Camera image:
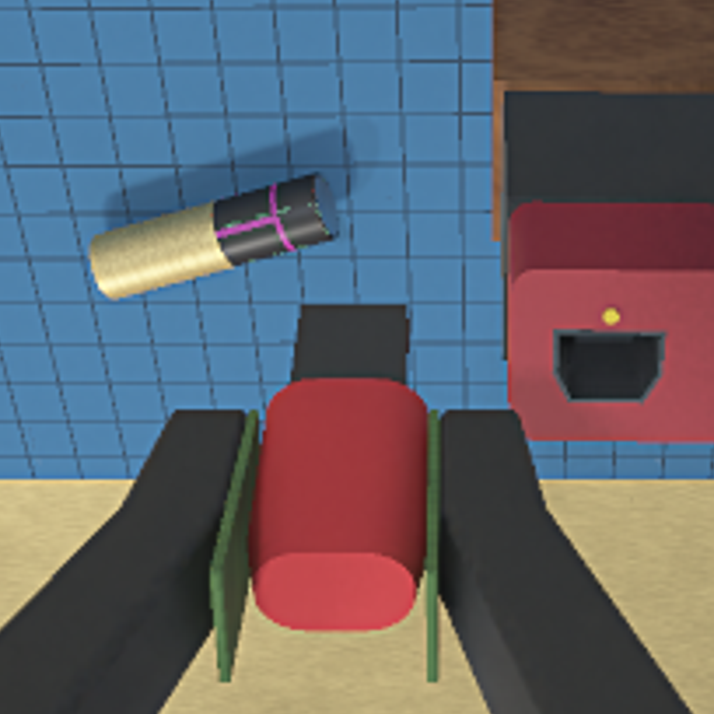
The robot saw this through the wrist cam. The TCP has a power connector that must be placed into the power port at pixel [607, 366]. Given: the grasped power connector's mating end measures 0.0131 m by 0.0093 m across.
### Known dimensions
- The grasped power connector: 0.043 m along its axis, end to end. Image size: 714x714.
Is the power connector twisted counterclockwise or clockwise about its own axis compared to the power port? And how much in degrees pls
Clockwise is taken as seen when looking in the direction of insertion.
0°
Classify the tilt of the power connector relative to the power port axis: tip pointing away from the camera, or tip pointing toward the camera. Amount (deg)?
toward, 10°
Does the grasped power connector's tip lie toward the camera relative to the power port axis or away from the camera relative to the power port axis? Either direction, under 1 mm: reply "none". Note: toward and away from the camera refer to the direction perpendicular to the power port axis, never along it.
toward
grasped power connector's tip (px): [355, 333]
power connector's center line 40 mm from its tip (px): [335, 572]
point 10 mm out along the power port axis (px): [613, 404]
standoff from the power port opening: 13 mm
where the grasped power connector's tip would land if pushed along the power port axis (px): [363, 286]
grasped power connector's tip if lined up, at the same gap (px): [615, 416]
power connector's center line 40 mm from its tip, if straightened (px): [324, 521]
